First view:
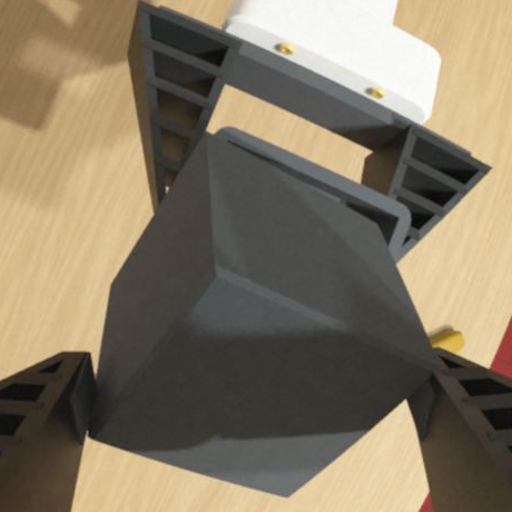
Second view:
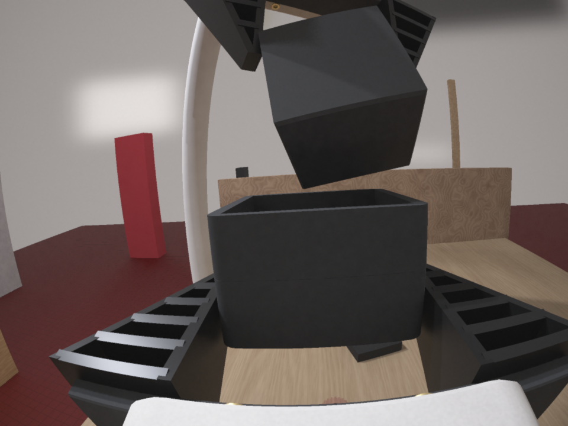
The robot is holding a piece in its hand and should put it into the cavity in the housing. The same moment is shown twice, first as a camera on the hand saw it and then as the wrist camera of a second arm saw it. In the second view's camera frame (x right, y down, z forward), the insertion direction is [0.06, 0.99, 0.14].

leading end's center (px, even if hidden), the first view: (241, 252)
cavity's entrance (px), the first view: (280, 270)
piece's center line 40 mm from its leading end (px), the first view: (256, 379)
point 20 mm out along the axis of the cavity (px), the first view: (299, 281)
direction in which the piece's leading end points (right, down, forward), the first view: [-0.02, -0.57, 0.82]
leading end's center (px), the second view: (356, 148)
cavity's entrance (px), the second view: (315, 198)
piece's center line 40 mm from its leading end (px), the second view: (329, 69)
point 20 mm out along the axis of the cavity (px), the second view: (312, 140)
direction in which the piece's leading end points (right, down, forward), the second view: [0.15, 0.92, -0.38]
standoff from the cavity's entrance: 16.6 mm
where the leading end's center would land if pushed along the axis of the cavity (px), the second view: (358, 196)
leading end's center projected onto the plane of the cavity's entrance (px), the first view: (231, 246)

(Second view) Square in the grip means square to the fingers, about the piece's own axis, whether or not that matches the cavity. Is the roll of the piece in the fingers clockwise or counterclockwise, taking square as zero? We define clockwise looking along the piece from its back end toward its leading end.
clockwise

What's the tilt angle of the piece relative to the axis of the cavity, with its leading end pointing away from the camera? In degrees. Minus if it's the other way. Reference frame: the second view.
-29

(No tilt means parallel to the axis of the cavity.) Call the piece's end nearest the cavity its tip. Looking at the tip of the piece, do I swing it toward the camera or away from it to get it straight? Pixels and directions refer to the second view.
Away

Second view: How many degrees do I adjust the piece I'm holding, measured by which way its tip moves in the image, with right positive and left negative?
-10°

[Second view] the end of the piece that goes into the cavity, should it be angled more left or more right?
left

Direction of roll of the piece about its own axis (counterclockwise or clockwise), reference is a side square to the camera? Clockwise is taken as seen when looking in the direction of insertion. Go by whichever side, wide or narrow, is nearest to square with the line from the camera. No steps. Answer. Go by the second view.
counterclockwise

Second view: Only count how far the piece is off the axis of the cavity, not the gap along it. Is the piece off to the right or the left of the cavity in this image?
The right

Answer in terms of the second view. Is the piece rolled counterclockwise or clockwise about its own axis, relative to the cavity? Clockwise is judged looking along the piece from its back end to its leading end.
clockwise

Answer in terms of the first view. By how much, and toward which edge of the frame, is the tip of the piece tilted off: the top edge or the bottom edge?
30° toward the top edge

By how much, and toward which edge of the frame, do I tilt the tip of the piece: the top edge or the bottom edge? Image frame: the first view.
30° toward the bottom edge

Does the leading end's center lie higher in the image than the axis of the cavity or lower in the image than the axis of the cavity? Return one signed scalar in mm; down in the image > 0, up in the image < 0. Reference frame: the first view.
-6.6

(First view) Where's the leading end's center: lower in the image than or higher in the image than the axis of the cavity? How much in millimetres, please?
higher, 6.6 mm

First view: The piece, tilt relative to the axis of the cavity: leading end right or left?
right

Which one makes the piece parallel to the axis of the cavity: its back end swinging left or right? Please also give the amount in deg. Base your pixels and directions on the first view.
right, 4 degrees
